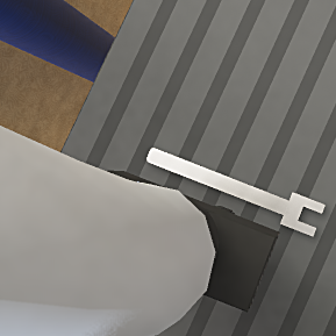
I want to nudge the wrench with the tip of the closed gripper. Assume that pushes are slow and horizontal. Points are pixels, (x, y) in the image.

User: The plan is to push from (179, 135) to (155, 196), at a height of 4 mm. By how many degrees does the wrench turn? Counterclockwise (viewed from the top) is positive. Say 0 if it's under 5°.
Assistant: 27

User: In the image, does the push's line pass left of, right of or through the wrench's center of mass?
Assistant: Left of it

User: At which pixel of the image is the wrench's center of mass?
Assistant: (242, 190)

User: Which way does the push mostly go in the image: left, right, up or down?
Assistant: down
